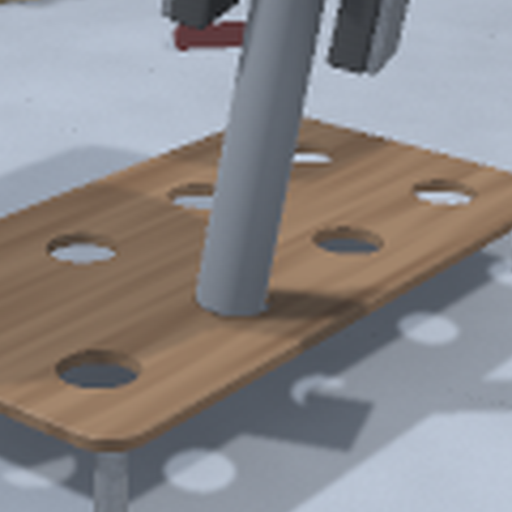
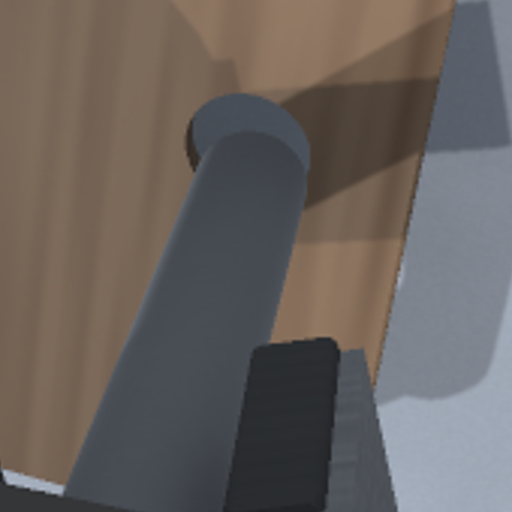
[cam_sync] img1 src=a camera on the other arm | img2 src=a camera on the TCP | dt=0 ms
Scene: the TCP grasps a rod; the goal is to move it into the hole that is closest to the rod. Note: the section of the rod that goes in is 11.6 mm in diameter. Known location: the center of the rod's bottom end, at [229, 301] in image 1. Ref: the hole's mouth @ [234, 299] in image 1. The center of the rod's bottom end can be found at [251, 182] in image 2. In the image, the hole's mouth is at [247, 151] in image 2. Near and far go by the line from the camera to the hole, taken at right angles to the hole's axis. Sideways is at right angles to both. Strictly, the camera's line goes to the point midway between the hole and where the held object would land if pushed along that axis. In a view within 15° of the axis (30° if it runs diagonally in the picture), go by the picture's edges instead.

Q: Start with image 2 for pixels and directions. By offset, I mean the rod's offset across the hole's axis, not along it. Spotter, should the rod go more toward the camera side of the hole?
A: Yes

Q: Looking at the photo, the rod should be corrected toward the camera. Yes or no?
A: Yes

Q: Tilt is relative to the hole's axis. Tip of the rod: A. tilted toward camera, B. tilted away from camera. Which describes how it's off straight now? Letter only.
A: B

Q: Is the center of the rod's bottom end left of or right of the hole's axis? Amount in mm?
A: Right, 1.9 mm

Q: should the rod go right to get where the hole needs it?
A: no
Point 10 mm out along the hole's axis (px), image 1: [236, 244]
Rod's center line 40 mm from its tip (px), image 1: [273, 74]
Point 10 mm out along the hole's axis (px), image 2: [219, 204]
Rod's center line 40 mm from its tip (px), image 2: [171, 428]
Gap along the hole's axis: 1.0 mm
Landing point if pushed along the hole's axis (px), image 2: [254, 177]
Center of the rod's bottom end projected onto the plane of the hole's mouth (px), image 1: [229, 306]
